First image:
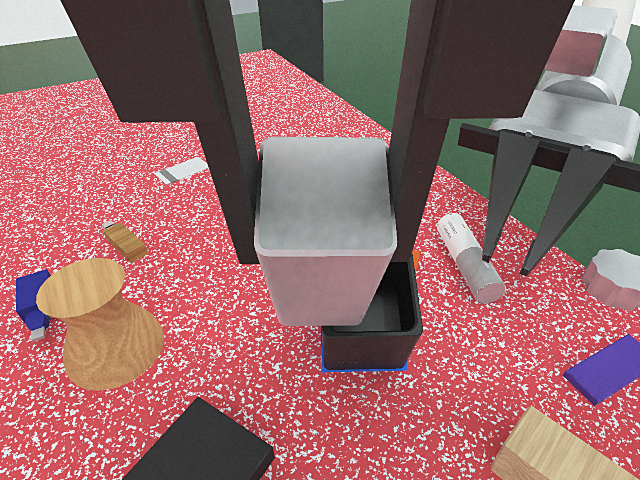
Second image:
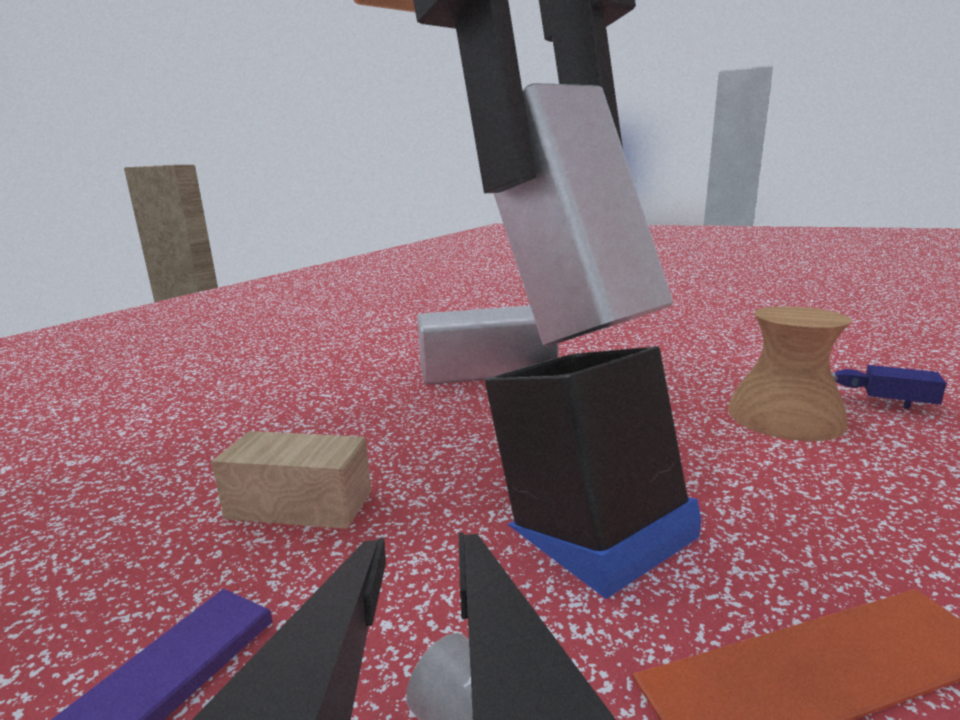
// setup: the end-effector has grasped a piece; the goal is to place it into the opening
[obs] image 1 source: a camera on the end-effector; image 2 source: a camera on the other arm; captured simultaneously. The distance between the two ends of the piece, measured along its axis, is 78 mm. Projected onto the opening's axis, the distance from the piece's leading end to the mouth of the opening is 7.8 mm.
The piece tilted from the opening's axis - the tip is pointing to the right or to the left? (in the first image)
Left
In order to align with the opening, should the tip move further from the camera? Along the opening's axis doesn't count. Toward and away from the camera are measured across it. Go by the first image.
Yes
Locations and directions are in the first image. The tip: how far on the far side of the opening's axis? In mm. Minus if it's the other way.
-3
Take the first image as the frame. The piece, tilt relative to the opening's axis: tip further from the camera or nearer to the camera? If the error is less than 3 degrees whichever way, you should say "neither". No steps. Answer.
Further
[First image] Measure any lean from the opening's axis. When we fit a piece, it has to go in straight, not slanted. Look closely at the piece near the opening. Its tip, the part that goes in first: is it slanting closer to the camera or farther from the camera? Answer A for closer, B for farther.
B
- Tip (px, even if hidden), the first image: (320, 285)
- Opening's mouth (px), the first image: (369, 290)
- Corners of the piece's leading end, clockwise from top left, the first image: (282, 249), (356, 249), (360, 323), (280, 323)
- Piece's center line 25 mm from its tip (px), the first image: (321, 264)
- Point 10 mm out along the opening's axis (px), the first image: (371, 279)
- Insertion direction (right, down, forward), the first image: [0.00, 0.53, 0.85]
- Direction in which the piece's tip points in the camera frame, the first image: [-0.04, 0.41, 0.91]
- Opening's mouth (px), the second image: (569, 363)
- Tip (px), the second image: (607, 327)
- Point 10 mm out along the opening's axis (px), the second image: (562, 332)
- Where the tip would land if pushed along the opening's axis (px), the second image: (611, 349)
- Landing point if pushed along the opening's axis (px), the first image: (320, 293)
